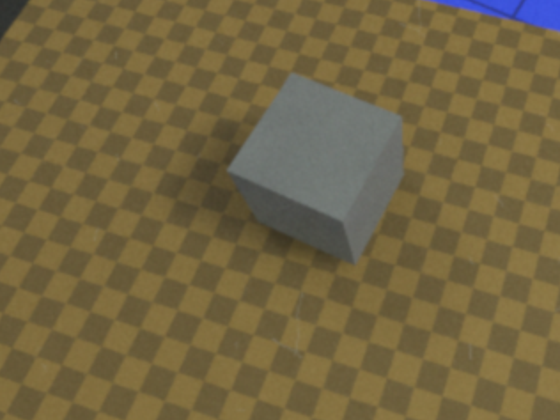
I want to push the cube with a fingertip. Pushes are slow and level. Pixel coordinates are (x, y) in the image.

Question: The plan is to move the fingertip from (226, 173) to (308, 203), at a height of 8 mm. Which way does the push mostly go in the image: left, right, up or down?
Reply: right

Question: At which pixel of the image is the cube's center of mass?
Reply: (324, 172)

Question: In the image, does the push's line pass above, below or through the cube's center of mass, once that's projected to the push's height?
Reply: Below it

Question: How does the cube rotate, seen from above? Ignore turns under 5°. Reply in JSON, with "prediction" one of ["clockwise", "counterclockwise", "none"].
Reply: {"prediction": "counterclockwise"}
